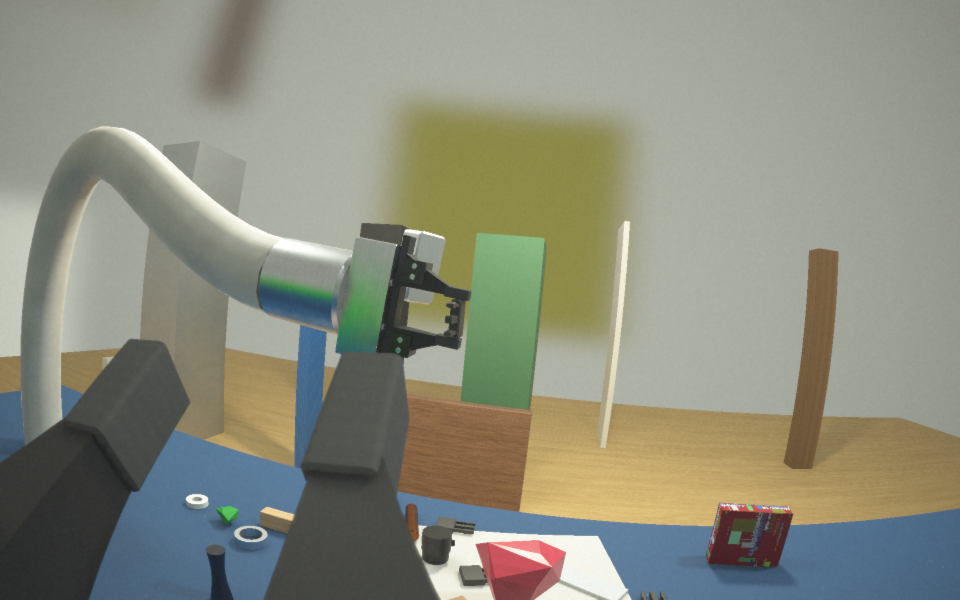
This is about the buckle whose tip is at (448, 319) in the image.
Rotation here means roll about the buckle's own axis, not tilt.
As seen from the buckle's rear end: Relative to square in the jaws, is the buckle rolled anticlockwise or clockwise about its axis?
clockwise
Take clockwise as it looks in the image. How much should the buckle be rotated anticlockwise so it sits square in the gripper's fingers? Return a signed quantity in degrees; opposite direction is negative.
-7
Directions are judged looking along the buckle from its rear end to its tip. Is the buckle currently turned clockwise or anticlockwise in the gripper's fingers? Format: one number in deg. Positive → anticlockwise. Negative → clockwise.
-7
